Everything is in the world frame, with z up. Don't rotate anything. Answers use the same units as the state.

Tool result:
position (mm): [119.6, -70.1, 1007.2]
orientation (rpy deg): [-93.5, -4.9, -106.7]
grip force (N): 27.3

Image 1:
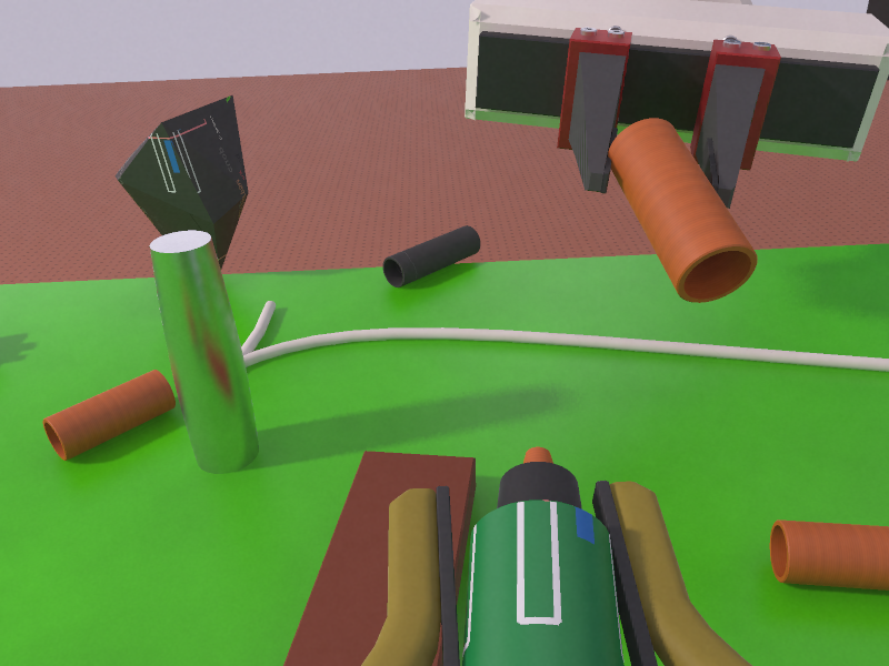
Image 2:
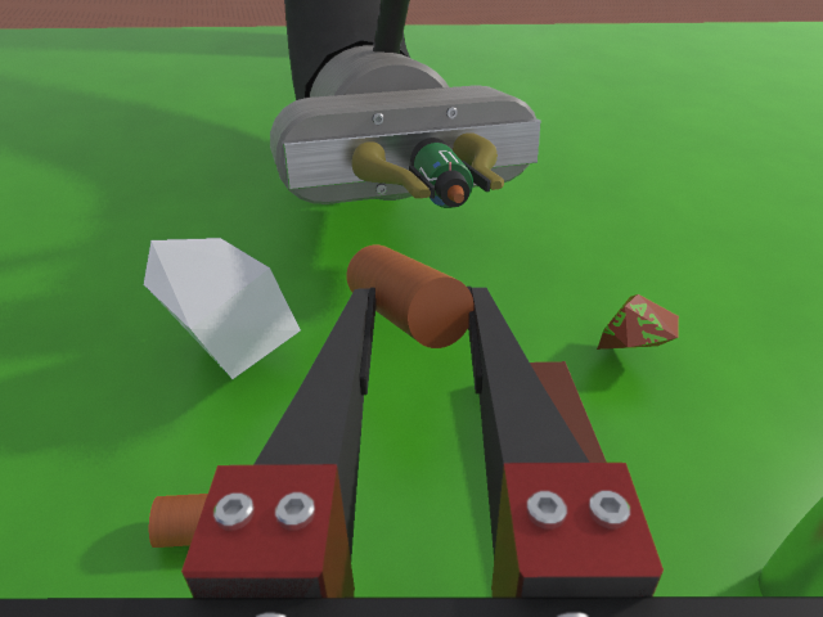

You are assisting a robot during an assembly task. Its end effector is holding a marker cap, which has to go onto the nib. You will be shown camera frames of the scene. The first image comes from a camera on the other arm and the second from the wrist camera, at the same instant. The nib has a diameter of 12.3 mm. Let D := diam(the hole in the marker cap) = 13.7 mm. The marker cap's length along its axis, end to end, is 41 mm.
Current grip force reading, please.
27.3 N
